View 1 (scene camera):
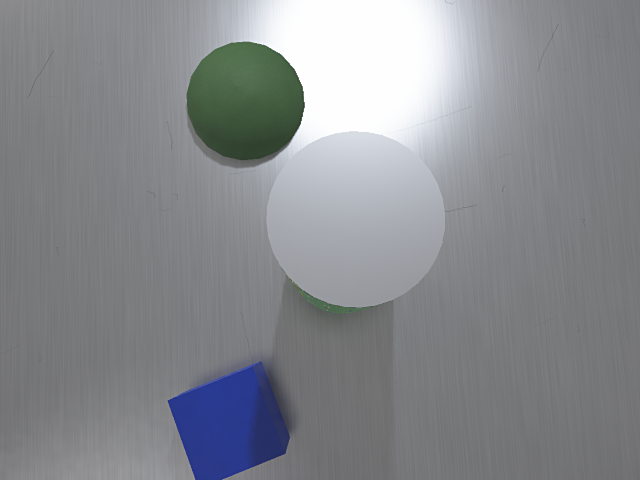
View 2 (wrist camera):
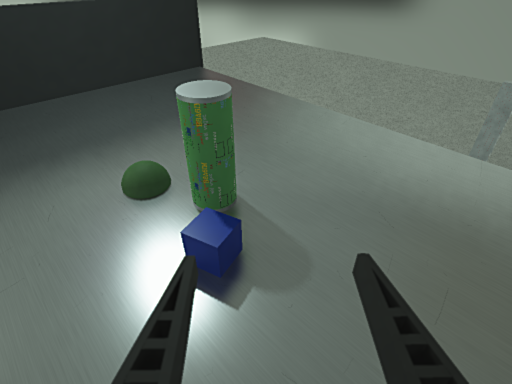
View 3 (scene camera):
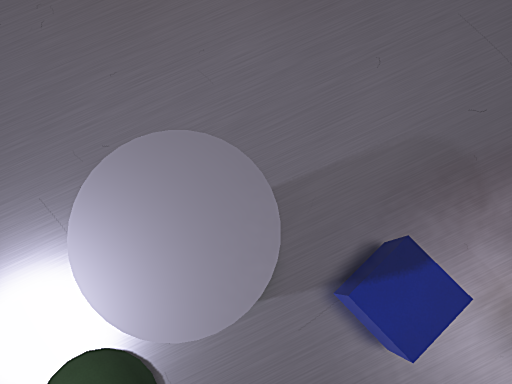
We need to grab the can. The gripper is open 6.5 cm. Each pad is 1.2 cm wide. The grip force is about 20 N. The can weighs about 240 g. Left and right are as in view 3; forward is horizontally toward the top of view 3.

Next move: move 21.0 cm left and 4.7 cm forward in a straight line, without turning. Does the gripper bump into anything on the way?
Yes.
